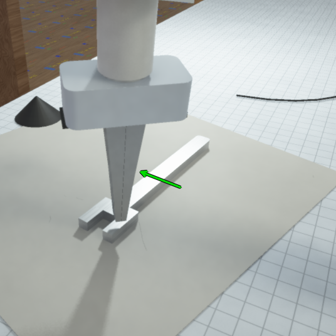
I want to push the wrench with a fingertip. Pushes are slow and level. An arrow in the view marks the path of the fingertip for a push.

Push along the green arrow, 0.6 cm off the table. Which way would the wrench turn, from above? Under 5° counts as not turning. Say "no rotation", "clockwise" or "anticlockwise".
anticlockwise
